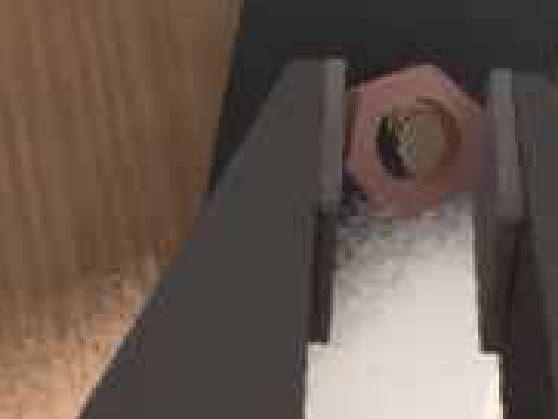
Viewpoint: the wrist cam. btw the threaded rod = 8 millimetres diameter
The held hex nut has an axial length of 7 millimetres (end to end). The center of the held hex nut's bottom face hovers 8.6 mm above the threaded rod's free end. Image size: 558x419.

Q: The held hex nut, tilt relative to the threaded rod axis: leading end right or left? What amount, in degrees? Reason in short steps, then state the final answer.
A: Leading end at (402, 139)
10 mm back along its center line: (427, 142)
If it were straight, that would be at (411, 158)
The difference has a component of 16.8 px right
At about 10.78 px/mm, that's 16.8 / 10.78 = 1.6 mm
Its rear end leans asin(1.6 / 10) = 9° that way, so its leading end points left
Answer: Left, 9°
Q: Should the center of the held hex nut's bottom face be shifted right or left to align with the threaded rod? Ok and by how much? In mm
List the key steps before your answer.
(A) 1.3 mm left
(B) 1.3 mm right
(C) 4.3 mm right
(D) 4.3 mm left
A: Leading end at (402, 139), threaded rod at (437, 146)
Gap along the axis ≈ 8.6 mm
Pushed straight on, it lands at (396, 125)
Its miss has a component of 41.4 px left
Scale that way ≈ 9.59 px/mm
Offset = 41.4 / 9.59 = 4.3 mm
Answer: C
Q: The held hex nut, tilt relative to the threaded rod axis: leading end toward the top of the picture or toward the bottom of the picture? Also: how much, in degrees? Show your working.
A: Leading end at (402, 139)
10 mm back along its center line: (427, 142)
If it were straight, that would be at (411, 158)
The difference has a component of 14.9 px toward the top of the picture
At about 10.66 px/mm, that's 14.9 / 10.66 = 1.4 mm
Its rear end leans asin(1.4 / 10) = 8° that way, so its leading end points toward the bottom of the picture
Answer: Down, 8°
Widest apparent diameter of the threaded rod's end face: 74 px
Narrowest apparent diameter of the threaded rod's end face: 72 px
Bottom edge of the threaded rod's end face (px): (437, 182)
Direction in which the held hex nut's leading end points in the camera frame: [-0.22, 0.03, 0.97]
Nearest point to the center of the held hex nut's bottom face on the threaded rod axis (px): (446, 161)
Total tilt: 12°
